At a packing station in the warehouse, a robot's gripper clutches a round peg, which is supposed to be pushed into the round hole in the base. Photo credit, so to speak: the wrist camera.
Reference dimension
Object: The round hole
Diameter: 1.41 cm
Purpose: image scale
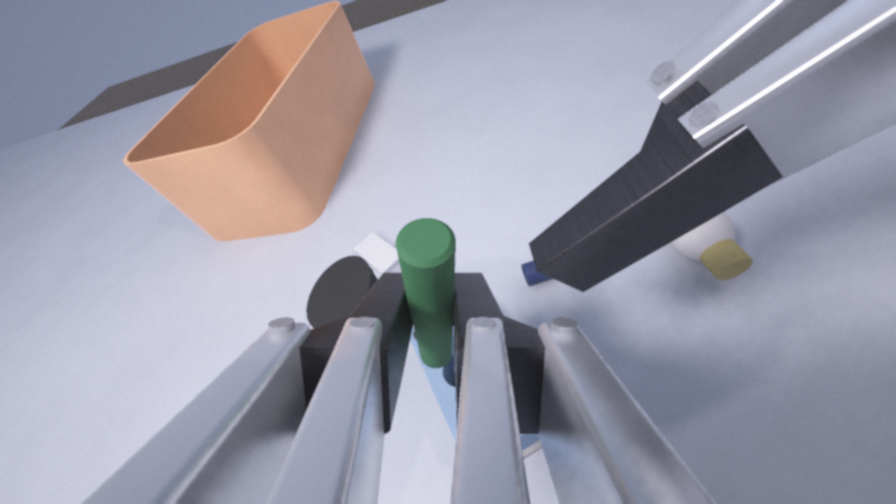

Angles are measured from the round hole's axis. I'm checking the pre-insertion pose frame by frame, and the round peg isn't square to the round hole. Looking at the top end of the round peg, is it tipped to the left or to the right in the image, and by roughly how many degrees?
To the right, about 15°

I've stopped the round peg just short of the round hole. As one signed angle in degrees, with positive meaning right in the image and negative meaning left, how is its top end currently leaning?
15°

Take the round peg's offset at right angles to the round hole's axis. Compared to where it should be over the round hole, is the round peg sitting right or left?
left

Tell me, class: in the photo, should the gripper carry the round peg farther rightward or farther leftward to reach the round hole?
It should carry it farther rightward.

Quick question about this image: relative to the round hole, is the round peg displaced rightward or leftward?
It's displaced leftward.

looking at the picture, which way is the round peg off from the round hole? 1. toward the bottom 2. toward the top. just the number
2

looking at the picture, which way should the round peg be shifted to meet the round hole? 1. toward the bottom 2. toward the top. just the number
1

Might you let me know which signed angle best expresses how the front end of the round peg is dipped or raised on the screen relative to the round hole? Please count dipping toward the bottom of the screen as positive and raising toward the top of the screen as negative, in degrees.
-6°

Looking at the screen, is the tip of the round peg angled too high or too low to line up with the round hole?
Too high

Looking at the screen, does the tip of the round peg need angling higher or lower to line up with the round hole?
Lower
